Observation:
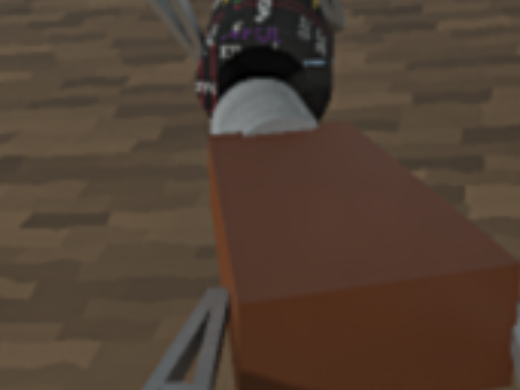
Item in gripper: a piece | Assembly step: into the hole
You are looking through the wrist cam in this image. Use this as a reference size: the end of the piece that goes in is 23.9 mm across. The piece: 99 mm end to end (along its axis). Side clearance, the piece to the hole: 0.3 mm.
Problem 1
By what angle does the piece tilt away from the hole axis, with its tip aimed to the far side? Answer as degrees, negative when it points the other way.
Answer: 14
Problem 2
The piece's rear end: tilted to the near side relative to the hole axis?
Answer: Yes
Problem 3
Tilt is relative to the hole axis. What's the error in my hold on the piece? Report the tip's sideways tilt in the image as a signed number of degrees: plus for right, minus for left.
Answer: -15°
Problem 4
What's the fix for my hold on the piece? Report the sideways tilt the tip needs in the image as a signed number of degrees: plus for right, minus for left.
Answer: 15°
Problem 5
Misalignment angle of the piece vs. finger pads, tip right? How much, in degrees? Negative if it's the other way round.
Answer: -17
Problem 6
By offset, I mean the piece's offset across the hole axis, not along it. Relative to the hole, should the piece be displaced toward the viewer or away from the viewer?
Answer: Toward the viewer
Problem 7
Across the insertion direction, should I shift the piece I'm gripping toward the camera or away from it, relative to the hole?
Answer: I should shift it toward the camera.
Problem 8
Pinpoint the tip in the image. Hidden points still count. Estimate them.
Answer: (255, 117)
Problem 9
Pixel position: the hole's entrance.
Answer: (263, 87)
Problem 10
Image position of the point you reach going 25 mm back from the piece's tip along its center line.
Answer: (278, 158)
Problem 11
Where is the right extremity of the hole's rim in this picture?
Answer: (310, 94)
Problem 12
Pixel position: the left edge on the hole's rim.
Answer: (216, 80)
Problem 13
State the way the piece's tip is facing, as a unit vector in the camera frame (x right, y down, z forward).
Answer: [-0.25, -0.33, 0.91]
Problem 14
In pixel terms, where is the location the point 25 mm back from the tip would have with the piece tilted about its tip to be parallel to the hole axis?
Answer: (245, 179)
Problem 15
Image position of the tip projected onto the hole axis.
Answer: (260, 110)
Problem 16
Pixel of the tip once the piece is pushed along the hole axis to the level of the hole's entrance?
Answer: (259, 94)
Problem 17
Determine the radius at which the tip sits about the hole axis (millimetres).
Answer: 2.5
